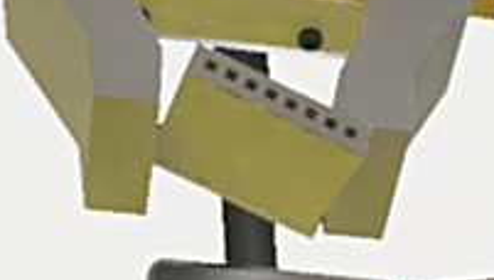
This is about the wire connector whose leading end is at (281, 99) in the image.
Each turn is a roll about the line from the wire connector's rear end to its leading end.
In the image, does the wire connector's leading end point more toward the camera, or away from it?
Toward
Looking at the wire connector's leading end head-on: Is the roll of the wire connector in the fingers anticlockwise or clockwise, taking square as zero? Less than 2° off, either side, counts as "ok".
Clockwise
